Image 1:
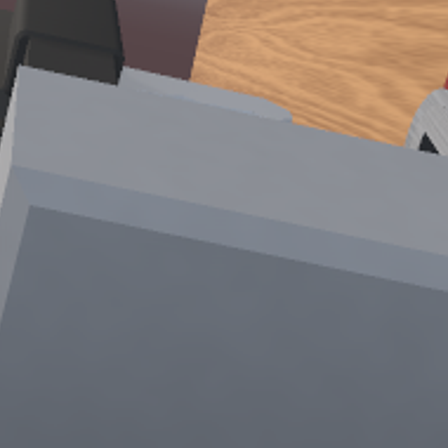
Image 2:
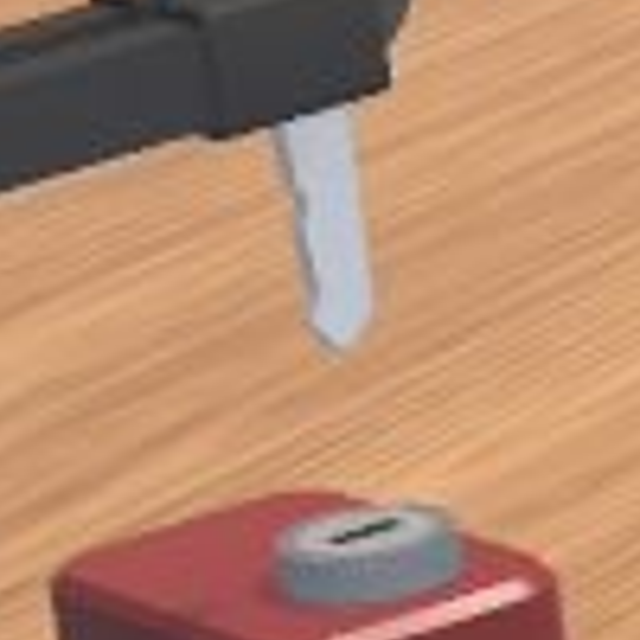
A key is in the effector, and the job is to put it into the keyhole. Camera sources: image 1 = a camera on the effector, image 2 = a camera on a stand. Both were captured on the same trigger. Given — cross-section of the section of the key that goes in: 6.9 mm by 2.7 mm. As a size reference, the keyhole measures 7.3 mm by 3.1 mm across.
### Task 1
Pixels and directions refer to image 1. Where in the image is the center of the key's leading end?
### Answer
(288, 124)

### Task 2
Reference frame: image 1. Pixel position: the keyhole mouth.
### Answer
(429, 155)

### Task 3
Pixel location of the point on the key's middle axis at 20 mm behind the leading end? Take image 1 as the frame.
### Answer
(132, 89)

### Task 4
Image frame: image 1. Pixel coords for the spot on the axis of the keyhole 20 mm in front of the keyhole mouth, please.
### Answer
(274, 120)

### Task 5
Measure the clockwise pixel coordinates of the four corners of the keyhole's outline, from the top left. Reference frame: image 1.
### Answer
(424, 131), (442, 157), (433, 179), (416, 152)

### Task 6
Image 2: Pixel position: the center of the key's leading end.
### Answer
(338, 343)

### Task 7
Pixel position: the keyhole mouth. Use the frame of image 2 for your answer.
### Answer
(365, 532)

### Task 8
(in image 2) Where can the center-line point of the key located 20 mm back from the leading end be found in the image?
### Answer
(309, 132)

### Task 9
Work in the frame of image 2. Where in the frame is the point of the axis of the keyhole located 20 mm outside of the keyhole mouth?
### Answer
(335, 324)

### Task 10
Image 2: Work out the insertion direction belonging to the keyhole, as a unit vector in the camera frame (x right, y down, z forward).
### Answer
[0.13, 0.94, 0.31]

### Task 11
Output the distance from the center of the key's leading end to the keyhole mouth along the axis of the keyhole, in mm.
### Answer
18.2 mm

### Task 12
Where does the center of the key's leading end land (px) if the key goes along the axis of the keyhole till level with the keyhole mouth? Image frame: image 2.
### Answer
(365, 531)

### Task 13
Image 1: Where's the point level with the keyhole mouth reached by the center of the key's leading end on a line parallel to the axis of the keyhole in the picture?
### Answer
(428, 155)

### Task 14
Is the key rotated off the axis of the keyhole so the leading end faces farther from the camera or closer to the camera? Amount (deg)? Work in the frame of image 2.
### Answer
0 degrees

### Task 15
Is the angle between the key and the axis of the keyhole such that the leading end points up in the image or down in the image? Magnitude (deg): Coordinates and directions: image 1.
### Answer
0 degrees
